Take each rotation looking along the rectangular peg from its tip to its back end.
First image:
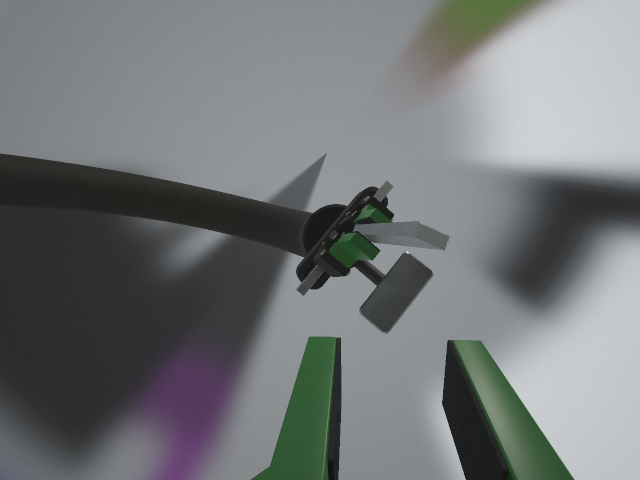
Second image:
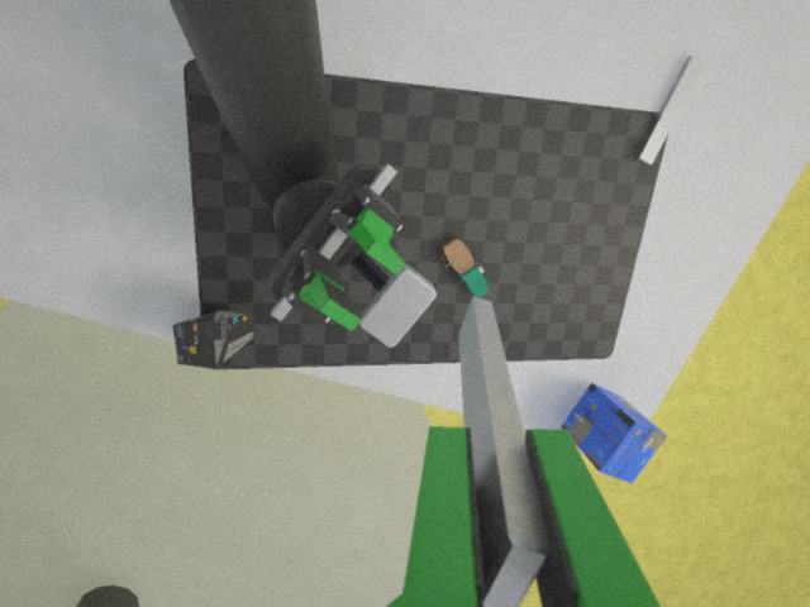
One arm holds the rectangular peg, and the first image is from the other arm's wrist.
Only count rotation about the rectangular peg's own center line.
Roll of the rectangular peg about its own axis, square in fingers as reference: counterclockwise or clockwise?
Counterclockwise

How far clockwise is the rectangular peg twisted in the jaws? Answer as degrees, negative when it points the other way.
-18

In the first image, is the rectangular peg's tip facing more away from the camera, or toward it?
Toward
